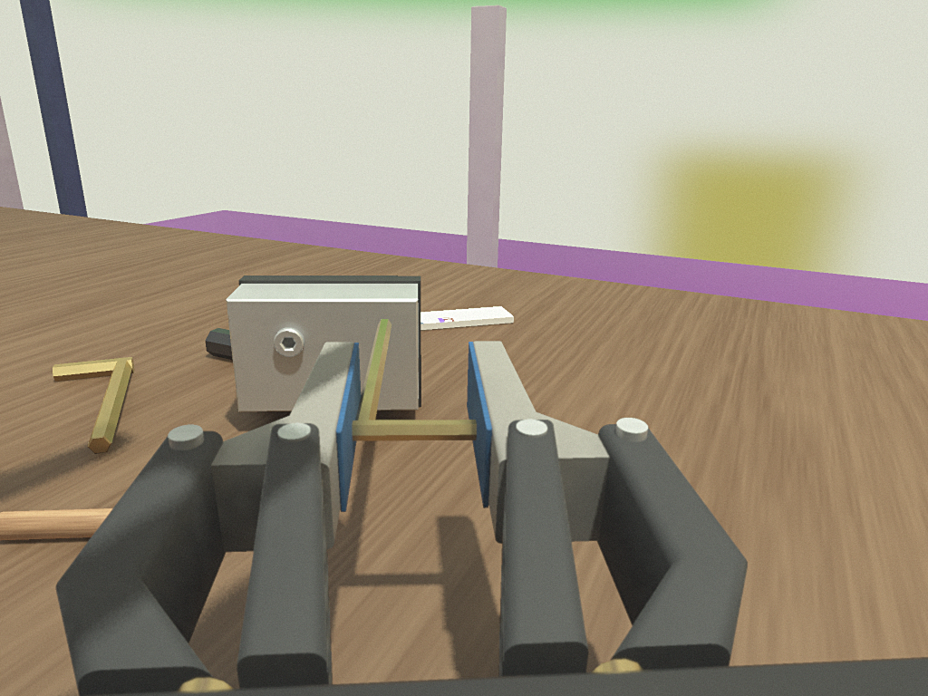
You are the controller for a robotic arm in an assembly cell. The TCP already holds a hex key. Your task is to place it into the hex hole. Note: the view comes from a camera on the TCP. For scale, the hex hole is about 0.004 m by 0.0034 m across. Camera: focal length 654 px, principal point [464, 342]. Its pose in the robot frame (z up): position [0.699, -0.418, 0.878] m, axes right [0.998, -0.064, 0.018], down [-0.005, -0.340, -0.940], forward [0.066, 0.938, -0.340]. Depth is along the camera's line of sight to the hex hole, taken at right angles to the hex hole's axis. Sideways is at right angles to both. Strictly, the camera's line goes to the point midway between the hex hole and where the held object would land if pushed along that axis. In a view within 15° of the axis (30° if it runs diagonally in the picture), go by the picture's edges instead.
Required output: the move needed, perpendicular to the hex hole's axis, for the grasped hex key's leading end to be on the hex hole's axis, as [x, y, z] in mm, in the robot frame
[-28.2, 0.1, -8.9]
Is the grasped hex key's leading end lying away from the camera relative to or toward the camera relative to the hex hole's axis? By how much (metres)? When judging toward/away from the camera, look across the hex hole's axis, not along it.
0.019 m toward
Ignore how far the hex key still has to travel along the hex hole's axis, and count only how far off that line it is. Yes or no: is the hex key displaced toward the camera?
Yes
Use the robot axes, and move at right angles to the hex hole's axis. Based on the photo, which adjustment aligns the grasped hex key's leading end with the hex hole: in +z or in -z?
-z
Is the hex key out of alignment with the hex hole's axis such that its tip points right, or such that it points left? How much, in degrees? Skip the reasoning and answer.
1 deg right
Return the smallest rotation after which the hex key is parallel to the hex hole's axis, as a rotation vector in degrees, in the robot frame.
[1, 0, 1]
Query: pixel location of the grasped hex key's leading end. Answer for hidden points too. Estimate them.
[385, 324]
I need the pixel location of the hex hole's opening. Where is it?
[288, 343]
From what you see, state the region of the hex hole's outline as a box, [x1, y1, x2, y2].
[281, 337, 295, 349]
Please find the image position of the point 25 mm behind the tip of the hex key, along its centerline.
[378, 356]
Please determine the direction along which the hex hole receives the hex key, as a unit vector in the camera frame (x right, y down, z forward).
[-0.06, -0.34, 0.94]
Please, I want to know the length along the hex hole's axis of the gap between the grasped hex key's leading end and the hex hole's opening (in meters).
0.010
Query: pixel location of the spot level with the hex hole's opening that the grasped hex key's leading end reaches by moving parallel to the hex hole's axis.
[386, 313]
